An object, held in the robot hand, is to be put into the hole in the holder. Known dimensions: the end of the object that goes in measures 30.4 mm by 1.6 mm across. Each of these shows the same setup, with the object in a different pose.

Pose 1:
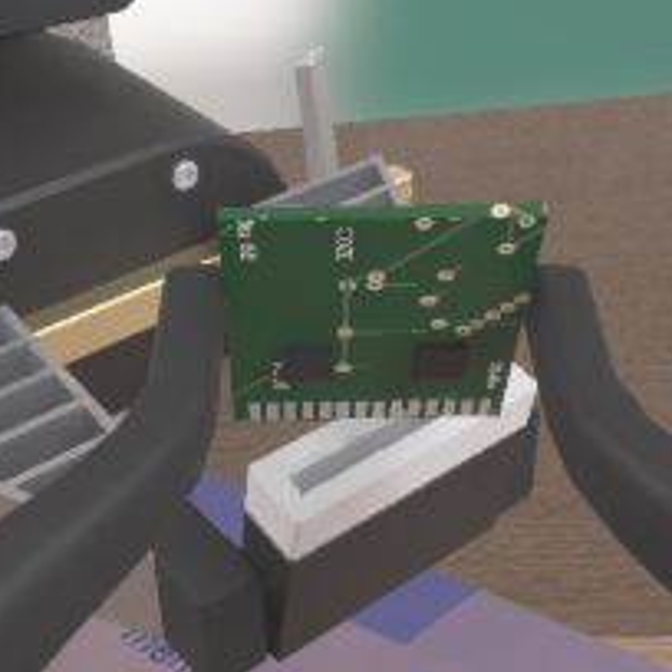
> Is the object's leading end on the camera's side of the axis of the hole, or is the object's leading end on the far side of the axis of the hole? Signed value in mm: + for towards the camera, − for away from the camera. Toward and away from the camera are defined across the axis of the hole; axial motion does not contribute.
5.0

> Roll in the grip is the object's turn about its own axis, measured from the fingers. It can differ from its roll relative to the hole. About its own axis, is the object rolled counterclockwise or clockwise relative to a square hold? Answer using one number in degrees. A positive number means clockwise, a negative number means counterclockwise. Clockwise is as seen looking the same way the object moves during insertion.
-1
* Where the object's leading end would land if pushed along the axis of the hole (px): (360, 448)
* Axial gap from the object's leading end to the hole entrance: 6.3 mm

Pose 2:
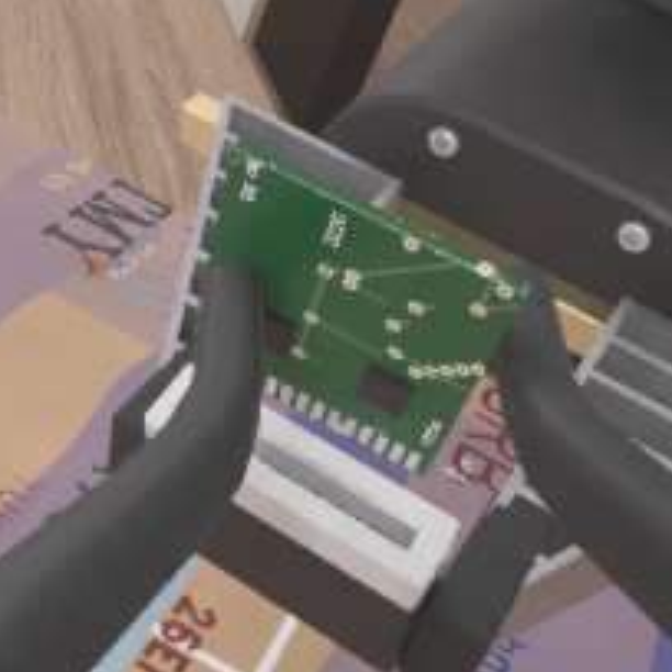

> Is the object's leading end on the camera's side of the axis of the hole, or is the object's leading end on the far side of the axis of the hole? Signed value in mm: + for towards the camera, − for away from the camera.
-3.3

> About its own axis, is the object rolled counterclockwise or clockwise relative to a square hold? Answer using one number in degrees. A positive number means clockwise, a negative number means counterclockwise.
26
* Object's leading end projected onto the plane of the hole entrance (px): (303, 444)
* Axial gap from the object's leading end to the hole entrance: 8.0 mm

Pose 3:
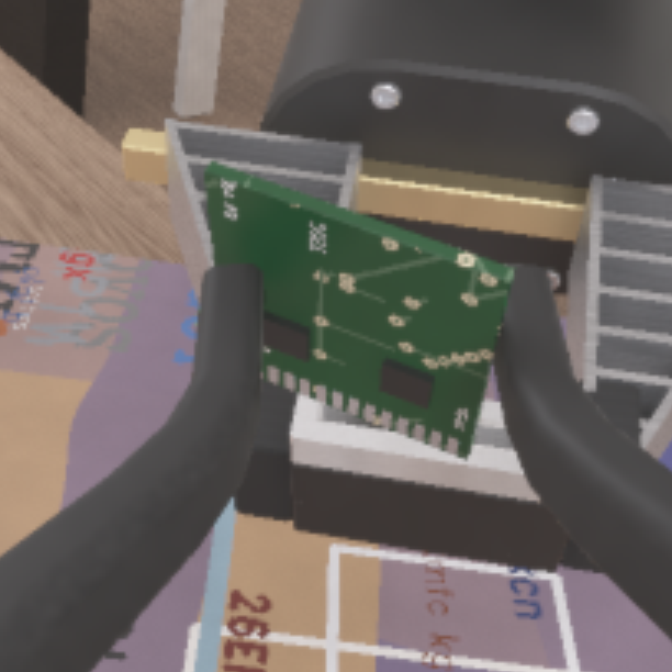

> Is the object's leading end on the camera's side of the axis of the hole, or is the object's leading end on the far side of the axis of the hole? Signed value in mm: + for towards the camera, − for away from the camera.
7.9

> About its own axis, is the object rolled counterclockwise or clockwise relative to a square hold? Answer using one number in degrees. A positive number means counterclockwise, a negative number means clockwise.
-24
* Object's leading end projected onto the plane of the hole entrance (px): (343, 470)
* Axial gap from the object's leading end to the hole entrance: 16.5 mm

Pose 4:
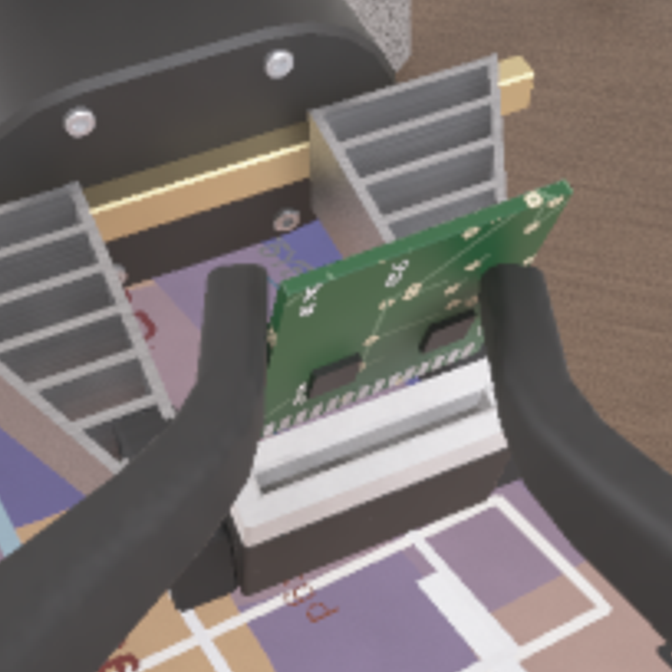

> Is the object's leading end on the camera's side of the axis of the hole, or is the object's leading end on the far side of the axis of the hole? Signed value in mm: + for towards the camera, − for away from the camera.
-0.2

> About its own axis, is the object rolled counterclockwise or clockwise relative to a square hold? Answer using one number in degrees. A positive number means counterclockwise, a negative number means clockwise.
26
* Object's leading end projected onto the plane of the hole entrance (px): (353, 431)
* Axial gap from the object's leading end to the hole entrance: 11.6 mm

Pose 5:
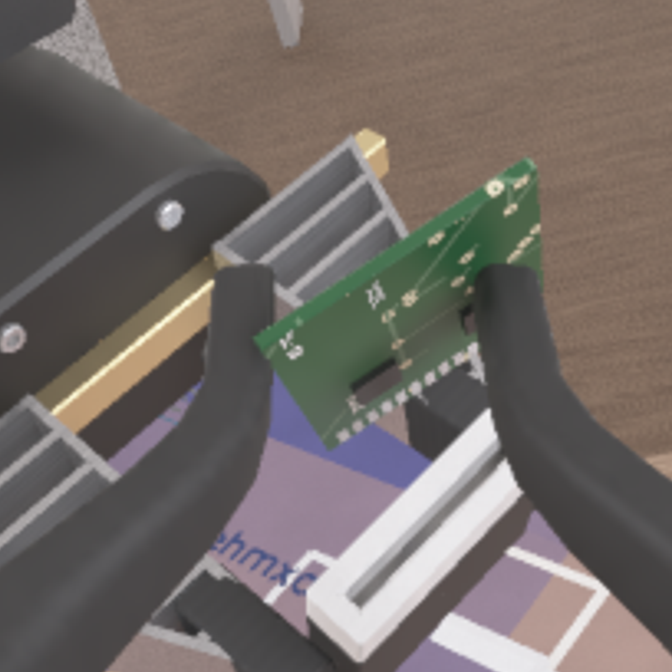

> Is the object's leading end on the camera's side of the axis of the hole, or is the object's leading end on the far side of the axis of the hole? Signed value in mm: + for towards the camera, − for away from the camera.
-6.5

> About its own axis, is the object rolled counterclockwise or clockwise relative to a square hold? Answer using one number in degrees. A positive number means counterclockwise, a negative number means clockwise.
32
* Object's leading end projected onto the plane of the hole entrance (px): (420, 466)
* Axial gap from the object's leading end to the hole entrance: 24.2 mm
